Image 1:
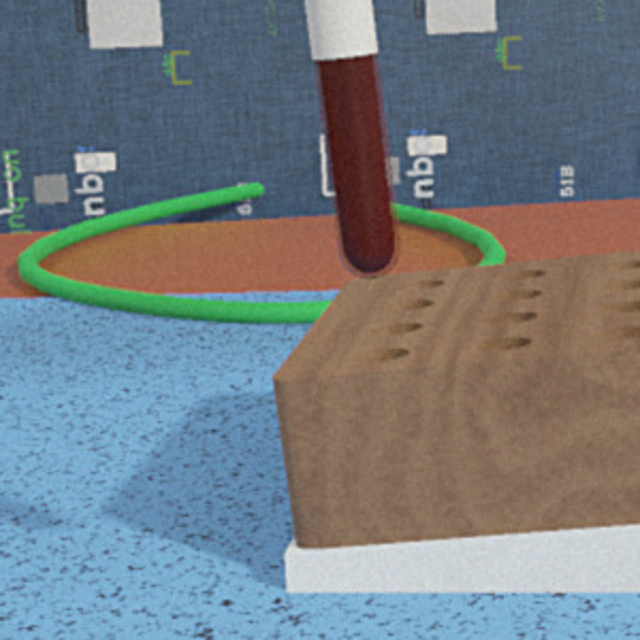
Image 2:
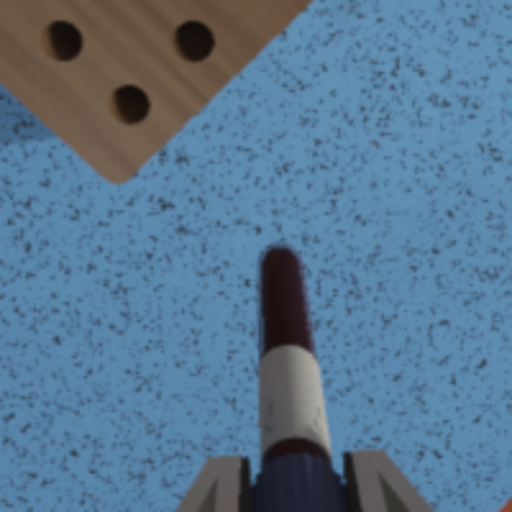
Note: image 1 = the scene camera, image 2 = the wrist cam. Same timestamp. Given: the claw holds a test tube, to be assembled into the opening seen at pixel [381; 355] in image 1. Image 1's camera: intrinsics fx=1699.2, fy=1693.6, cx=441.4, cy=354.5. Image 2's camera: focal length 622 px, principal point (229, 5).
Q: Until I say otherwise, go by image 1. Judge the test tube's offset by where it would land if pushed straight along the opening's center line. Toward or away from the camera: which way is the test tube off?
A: Toward the camera
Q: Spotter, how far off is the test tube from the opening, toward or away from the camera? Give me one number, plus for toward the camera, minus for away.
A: +43 mm
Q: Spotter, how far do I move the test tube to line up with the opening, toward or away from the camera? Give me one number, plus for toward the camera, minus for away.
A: -43 mm
